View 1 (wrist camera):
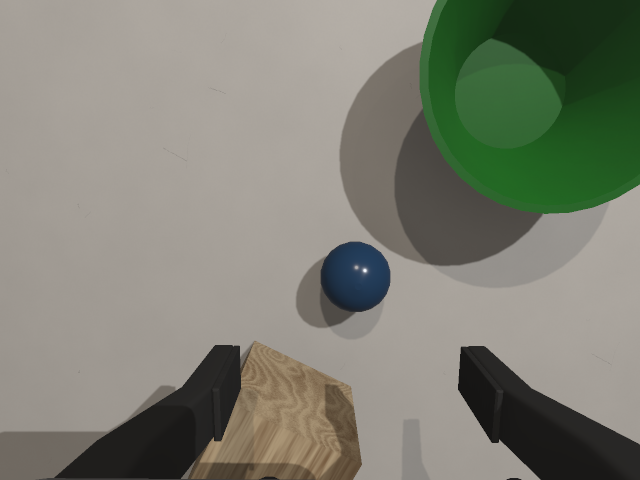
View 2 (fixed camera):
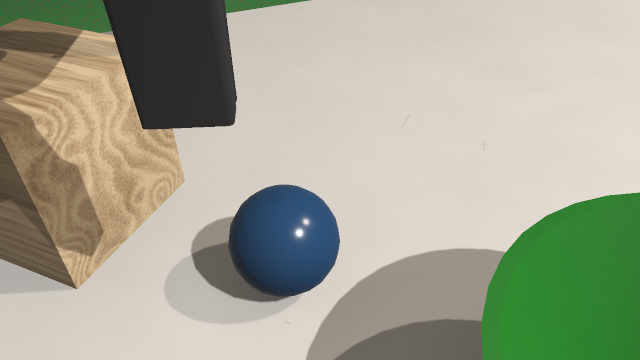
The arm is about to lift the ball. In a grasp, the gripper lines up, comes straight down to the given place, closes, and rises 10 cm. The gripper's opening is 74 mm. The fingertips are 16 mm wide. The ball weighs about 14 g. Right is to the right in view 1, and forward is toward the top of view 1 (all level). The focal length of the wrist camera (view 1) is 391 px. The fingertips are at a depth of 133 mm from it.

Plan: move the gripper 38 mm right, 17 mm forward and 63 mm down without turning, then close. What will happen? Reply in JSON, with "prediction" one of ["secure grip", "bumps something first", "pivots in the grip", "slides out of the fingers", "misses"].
{"prediction": "bumps something first"}
